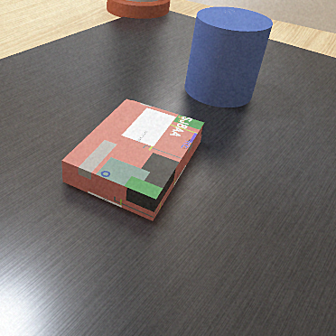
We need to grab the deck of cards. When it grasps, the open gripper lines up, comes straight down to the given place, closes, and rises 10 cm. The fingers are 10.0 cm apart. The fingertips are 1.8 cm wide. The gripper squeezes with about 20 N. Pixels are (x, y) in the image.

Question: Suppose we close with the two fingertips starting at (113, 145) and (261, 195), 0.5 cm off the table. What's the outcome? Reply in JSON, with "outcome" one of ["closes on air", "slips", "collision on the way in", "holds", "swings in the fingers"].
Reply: {"outcome": "collision on the way in"}
